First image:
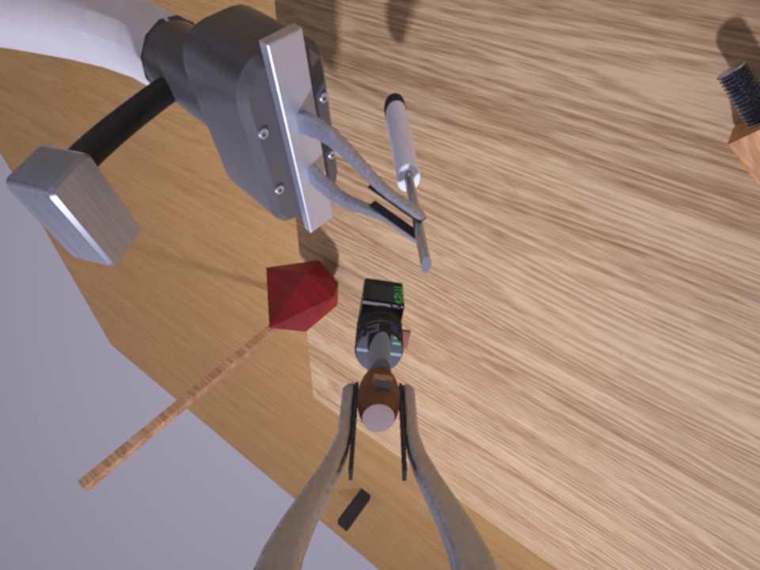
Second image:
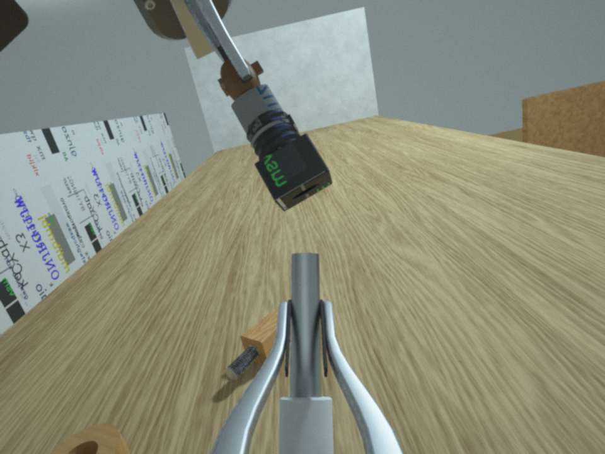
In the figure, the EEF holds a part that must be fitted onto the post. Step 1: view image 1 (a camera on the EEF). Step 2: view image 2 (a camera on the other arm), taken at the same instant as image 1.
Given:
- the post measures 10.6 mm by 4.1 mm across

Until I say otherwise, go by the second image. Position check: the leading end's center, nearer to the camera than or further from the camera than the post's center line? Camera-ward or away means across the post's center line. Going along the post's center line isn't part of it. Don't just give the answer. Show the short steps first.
The second image: leading end at [305, 192], post at [305, 254]
The first image: leading end at [379, 304], post at [426, 265]
Let g be the gap along the axis, d the offset away from the second image's camera, and s the offset to the right in the second image
s ≈ 0.1 mm
In the second image it looks 21.3 mm out along the axis: 0.95 g - 0.31 d = 21.3
In the first image it looks -19.9 mm across the axis (right is positive): 0.98 d - 0.18 s = -19.9
Solving: g = 15.8 mm, d = -20.3 mm
Answer: Nearer
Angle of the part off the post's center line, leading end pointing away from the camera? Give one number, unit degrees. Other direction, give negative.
+6
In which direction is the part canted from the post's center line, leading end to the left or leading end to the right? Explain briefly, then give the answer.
Leading end at [305, 192]
50 mm back along its center line: [242, 84]
If it were straight, that would be at [305, 80]
The difference has a component of 61.1 px to the left
At about 2.58 px/mm, that's 61.1 / 2.58 = 23.7 mm
Its back end leans asin(23.7 / 50) = 28° that way, so its leading end points to the right
Answer: Right
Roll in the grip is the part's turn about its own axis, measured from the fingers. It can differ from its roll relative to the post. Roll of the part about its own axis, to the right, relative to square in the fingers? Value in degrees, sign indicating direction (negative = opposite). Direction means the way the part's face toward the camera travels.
-8
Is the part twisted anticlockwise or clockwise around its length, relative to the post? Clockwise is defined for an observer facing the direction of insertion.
Clockwise
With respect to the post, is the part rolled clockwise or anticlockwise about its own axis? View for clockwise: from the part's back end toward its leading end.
Clockwise
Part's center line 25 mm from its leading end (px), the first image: [379, 342]
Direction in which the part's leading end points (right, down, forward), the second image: [0.47, 0.84, -0.25]
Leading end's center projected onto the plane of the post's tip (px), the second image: [305, 235]
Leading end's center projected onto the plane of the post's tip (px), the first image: [375, 270]
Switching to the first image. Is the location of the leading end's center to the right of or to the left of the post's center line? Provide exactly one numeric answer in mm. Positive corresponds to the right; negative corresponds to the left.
-20.1
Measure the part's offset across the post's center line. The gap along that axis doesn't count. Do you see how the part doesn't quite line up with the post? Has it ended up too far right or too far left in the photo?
It's ended up too far left.
